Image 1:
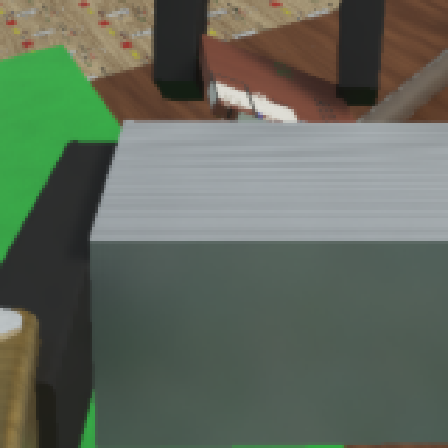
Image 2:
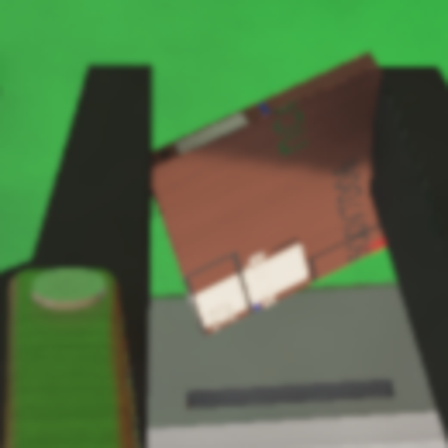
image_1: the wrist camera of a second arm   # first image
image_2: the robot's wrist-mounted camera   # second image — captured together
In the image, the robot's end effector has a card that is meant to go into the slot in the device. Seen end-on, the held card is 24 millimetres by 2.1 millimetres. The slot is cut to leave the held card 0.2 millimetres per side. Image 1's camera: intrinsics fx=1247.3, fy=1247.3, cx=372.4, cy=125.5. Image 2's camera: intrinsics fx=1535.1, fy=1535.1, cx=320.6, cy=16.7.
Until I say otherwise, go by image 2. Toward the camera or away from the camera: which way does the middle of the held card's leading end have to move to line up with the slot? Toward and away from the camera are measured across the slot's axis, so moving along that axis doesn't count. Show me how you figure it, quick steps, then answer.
Image 2: leading end at x=300, y=280, slot at x=289, y=393
Image 1: leading end at x=295, y=137, slot at x=287, y=161
Let g be the gap along the axis, d the offset away from image 2's camera, and s the offset to the right in image 2
s ≈ 1.5 mm
In image 2 it looks 12.0 mm out along the axis: 0.49 g + 0.87 d - 0.01 s = 12.0
In image 1 it looks 3.2 mm out along the axis: 0.35 g - 0.94 d - 0.07 s = 3.2
Solving: g = 18.5 mm, d = 3.4 mm
Final answer: Toward
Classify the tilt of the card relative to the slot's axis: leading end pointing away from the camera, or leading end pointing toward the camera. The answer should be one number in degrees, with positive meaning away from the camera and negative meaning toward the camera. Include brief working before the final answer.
If it were straight, the card would be seen about 33° from end-on
It's seen about 31° from end-on
Its back end leans 33 - 31 = 2° toward the camera, so its leading end points away from the camera
Final answer: 2
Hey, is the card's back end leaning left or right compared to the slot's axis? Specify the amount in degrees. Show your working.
Leading end at x=300, y=280
30 mm back along its center line: x=263, y=121
If it were straight, that would be at x=297, y=105
The difference has a component of 33.7 px left
At about 10.55 px/mm, that's 33.7 / 10.55 = 3.2 mm
Its back end leans asin(3.2 / 30) = 6° that way, so its leading end points right
Final answer: Left, 6°
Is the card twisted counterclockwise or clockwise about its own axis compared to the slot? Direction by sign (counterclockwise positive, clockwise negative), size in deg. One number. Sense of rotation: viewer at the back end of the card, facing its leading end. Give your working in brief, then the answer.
Across its leading end, its midline runs from x=201, y=329 to x=397, y=233
Matched to the slot, that would run from x=192, y=292 to x=409, y=268
So it's rolled about 23° counterclockwise
Final answer: 23
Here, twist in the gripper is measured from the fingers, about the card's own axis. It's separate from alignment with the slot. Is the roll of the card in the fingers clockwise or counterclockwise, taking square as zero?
Counterclockwise
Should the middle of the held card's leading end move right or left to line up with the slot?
Left
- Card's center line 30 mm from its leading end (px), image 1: x=268, y=67
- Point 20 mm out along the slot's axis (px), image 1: x=283, y=111
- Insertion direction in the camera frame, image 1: [0.10, 0.32, -0.94]
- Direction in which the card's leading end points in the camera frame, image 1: [0.20, 0.36, -0.91]
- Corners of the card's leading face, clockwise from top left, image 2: x=197, y=321, x=392, y=226, x=401, y=240, x=204, y=337
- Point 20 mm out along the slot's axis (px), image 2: x=286, y=300
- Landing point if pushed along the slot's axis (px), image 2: x=302, y=368
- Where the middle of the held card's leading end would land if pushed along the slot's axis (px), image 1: x=300, y=186
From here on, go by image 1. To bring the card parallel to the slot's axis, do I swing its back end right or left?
Right
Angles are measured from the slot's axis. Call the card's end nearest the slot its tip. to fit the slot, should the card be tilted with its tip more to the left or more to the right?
left
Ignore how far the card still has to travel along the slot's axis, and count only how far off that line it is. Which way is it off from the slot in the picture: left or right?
Right
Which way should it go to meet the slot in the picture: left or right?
Left
